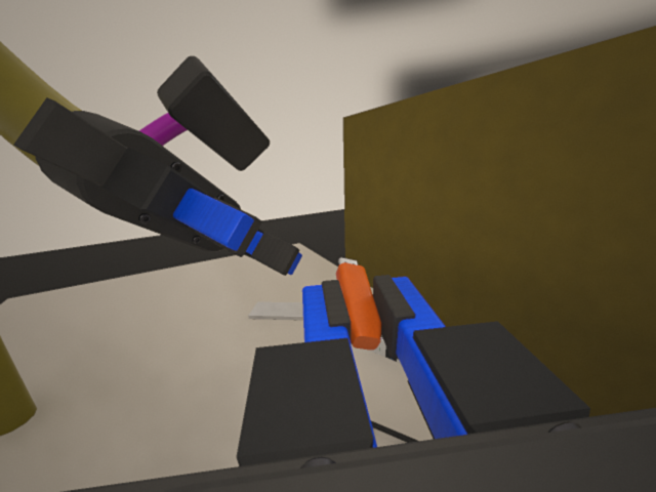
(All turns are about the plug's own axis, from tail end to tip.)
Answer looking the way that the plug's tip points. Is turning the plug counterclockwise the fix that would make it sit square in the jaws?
Yes
